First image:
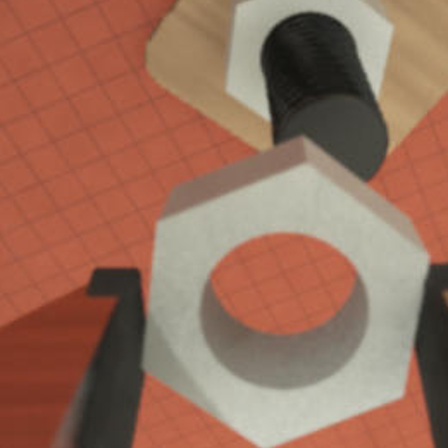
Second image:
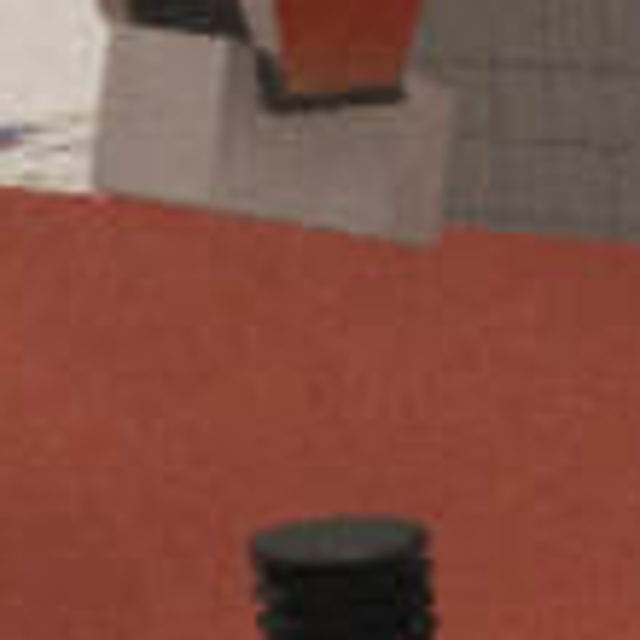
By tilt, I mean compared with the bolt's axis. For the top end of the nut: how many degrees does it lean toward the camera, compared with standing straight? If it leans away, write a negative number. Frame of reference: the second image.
-9°
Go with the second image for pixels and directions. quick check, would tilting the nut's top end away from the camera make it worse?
yes
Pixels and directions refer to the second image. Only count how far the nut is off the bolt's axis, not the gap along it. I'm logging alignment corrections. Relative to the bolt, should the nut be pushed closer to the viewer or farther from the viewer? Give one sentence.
It should be pushed closer to the viewer.
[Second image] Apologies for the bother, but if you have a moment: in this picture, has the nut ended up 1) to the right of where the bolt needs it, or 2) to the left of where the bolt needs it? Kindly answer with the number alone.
2
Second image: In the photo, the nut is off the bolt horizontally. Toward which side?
The left side
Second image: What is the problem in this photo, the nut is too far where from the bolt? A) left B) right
A
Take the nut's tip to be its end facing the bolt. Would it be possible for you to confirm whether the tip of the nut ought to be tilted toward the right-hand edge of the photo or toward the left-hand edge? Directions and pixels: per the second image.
It ought to be tilted toward the right-hand edge.
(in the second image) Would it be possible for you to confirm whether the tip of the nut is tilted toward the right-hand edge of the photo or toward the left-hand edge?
It is tilted toward the left-hand edge.
